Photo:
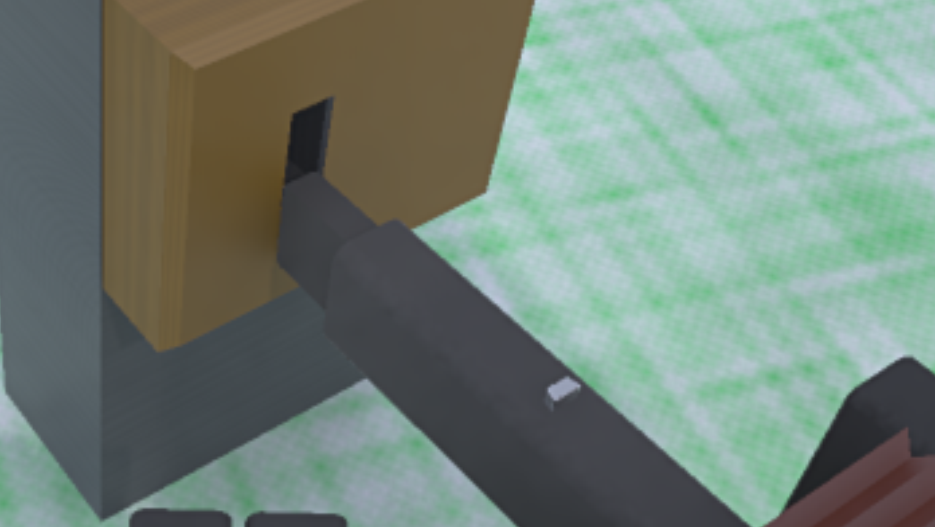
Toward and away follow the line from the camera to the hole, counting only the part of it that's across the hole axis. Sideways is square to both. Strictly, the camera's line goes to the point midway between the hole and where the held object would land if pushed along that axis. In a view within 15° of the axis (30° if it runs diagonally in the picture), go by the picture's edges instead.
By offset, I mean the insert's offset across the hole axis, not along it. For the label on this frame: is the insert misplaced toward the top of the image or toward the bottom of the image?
Bottom

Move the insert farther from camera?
No
